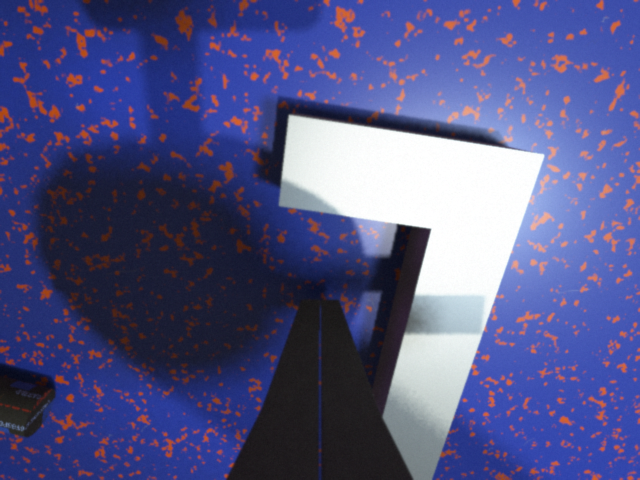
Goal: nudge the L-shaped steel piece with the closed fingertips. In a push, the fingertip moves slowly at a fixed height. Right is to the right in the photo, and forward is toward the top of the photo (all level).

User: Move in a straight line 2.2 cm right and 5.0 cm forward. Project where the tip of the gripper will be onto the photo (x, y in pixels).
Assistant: [402, 149]

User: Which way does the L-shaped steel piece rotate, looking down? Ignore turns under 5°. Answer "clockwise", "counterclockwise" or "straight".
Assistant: clockwise
